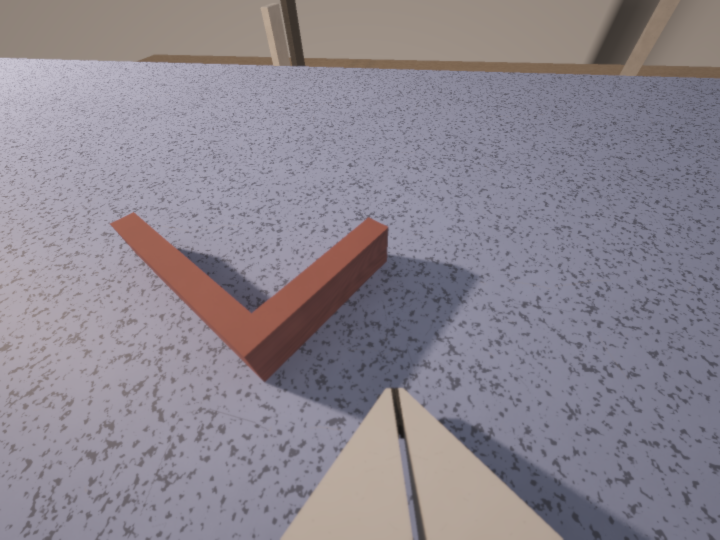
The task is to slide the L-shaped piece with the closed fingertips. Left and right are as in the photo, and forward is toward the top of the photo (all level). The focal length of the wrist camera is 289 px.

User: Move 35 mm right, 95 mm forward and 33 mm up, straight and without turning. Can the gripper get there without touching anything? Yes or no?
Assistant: Yes

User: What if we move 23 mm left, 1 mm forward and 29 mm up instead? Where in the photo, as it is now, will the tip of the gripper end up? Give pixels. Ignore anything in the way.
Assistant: [337, 367]

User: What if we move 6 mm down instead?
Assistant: [393, 397]
